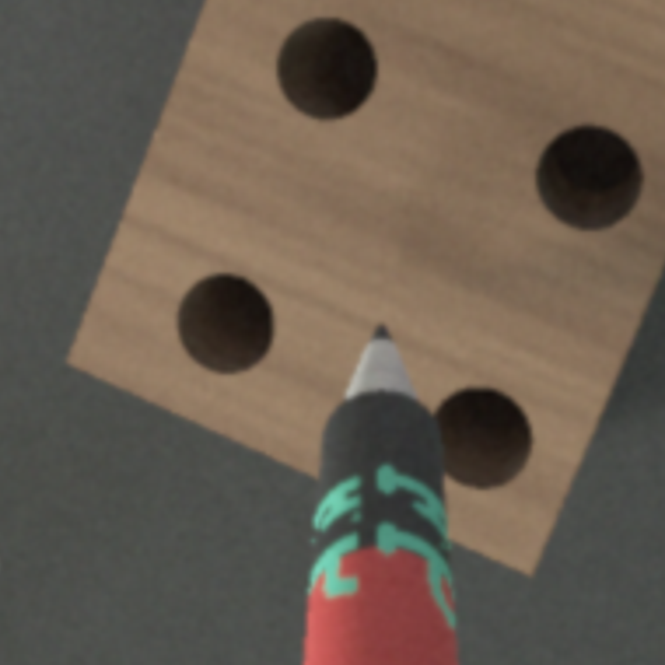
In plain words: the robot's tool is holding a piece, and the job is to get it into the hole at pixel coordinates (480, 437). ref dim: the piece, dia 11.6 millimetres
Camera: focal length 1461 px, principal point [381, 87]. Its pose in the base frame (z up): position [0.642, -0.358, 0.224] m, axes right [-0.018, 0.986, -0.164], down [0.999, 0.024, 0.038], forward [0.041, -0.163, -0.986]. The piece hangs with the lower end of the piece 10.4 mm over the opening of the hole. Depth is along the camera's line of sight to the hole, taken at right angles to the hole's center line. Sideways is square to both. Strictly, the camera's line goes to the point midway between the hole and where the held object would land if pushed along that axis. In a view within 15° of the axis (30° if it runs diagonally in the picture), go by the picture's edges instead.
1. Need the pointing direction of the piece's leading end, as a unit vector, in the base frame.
[-0.27, -0.16, -0.95]

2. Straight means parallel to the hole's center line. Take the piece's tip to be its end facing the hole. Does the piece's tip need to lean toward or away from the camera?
It needs to lean away from the camera.

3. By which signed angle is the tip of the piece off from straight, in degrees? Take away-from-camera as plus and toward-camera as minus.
-10°

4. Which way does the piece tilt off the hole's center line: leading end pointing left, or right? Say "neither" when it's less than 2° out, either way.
Left

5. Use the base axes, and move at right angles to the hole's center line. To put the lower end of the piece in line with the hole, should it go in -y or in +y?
+y

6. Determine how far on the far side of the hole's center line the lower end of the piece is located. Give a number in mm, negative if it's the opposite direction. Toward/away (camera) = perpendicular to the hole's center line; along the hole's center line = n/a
-8.3

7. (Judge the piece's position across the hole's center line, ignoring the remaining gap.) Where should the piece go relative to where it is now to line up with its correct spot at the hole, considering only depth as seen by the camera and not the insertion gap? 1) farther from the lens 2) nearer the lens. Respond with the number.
1

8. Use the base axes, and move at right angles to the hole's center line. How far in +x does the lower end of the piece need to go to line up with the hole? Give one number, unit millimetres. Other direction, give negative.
14.6

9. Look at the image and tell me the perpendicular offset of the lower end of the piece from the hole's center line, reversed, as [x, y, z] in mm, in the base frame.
[14.6, 10.3, 0.0]

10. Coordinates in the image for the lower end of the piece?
[381, 328]

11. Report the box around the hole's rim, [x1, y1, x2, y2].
[428, 385, 533, 489]

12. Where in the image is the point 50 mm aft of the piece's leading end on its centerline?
[381, 625]

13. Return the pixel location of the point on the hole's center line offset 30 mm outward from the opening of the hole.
[450, 522]

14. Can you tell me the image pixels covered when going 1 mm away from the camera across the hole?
8.3

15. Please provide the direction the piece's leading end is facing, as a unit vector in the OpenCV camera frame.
[0.00, -0.31, 0.95]

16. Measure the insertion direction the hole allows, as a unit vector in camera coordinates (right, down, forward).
[0.16, -0.04, 0.99]

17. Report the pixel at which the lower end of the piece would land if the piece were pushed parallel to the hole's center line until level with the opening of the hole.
[395, 310]
